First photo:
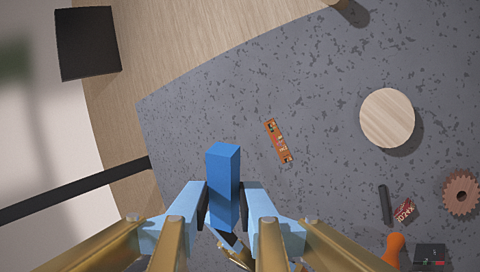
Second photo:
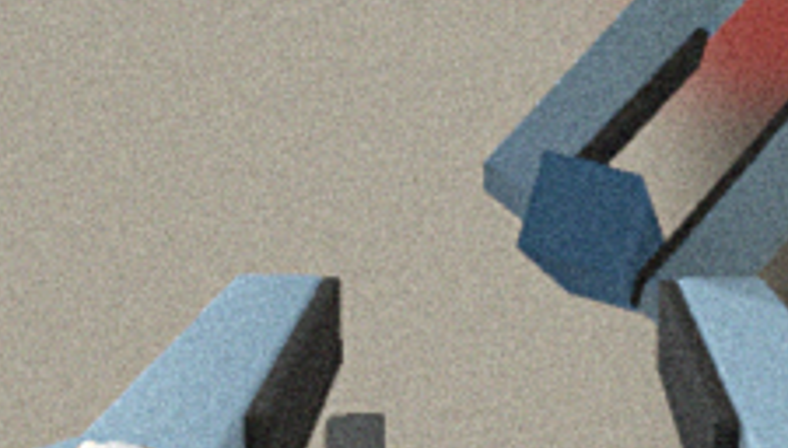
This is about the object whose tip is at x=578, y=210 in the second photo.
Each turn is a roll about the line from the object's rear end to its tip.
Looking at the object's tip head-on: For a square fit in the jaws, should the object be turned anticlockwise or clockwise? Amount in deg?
clockwise, 22 degrees
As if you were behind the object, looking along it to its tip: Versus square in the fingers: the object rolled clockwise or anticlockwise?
clockwise
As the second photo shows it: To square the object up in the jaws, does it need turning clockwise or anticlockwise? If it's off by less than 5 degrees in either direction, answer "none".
clockwise
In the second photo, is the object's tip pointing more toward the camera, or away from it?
toward
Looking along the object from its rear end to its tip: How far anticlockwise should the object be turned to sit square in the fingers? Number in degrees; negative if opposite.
22
